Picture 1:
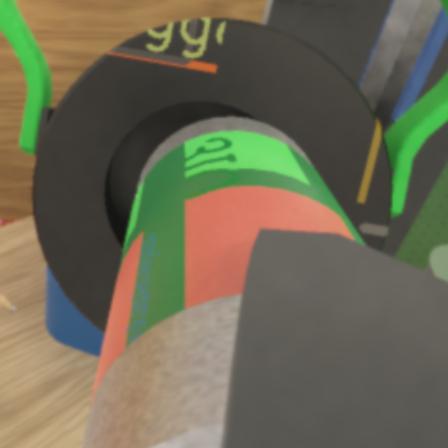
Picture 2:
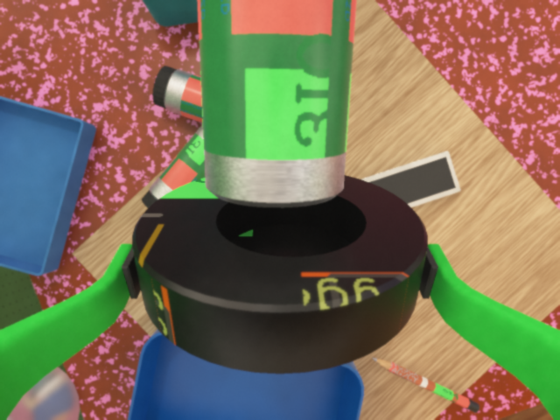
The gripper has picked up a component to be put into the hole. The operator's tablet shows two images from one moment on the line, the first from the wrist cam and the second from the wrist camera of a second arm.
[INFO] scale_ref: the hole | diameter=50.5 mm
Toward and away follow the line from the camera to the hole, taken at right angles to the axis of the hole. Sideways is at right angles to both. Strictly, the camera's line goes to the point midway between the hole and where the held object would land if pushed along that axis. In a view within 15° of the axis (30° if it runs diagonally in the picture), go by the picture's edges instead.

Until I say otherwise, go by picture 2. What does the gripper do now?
Swing the component's back end 8.8 degrees to the near side, pivoting on its leading end. Move the component 5 mm right and 3 mm to the far side. Then guide it straight in.
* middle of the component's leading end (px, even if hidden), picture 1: (225, 201)
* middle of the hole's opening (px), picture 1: (198, 195)
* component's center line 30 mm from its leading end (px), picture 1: (237, 265)
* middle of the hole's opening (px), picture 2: (290, 216)
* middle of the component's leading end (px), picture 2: (274, 189)
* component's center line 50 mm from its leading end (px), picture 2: (276, 18)
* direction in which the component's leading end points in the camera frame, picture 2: [-0.02, 0.95, 0.30]
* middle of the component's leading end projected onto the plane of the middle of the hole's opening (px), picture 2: (274, 219)
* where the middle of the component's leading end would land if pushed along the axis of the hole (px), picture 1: (220, 189)

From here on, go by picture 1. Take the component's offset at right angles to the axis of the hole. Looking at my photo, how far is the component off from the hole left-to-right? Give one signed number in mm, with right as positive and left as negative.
+6 mm
